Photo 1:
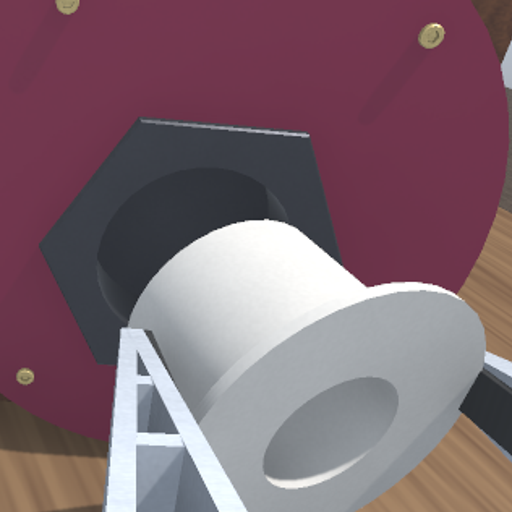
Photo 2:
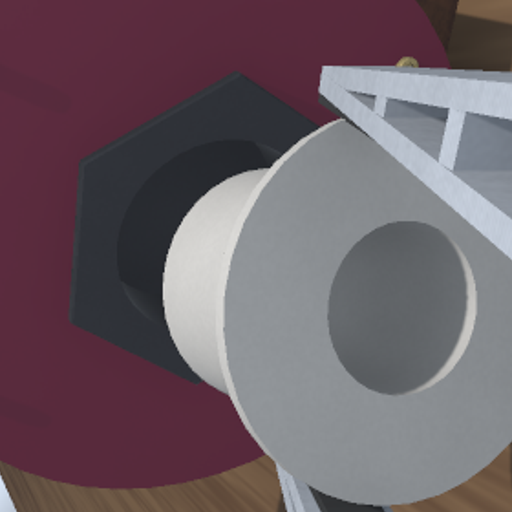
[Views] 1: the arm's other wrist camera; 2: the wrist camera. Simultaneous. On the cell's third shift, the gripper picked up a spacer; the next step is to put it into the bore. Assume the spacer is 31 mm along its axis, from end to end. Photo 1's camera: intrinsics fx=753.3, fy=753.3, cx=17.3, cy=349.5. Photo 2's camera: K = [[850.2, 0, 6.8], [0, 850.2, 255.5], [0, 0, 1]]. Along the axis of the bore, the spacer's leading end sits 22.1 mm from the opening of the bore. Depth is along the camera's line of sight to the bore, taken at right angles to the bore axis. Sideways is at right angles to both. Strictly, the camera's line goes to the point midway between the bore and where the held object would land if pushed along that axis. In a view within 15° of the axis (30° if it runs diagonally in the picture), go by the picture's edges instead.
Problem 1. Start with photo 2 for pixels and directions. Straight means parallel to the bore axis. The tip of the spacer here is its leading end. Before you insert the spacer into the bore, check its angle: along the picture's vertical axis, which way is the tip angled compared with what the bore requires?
Down
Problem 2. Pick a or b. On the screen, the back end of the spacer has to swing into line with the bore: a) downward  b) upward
a
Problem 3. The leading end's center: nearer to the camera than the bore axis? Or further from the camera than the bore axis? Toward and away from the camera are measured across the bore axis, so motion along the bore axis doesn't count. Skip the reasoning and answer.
Nearer
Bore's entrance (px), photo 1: (193, 260)
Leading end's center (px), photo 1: (223, 315)
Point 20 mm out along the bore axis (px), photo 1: (214, 310)
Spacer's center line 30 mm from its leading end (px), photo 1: (325, 429)
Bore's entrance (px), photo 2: (217, 241)
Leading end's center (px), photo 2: (269, 285)
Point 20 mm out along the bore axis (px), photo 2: (265, 286)
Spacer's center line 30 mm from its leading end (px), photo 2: (396, 307)
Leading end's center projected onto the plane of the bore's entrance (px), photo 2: (215, 236)
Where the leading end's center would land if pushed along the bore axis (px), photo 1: (199, 259)
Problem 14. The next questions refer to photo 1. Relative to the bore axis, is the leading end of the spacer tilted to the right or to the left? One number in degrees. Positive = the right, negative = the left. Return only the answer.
-14
